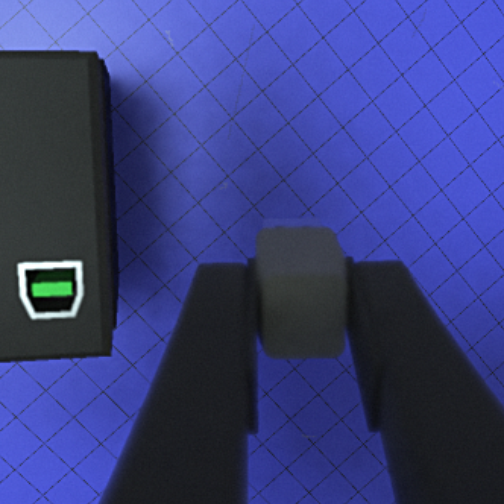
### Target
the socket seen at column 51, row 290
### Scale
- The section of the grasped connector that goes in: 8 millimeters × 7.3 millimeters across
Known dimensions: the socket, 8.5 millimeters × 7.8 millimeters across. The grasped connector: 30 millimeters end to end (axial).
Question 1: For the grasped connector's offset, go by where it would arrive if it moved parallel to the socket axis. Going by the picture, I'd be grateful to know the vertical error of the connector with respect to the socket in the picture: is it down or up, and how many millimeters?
Up, 11.0 mm

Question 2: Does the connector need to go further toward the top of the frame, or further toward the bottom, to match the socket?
Further toward the bottom

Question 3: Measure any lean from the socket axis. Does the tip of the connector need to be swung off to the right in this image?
No.

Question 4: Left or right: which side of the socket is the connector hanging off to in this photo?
right

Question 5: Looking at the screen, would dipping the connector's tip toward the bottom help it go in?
Yes

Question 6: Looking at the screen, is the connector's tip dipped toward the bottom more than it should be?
No

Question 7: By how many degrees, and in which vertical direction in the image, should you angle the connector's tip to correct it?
7° down
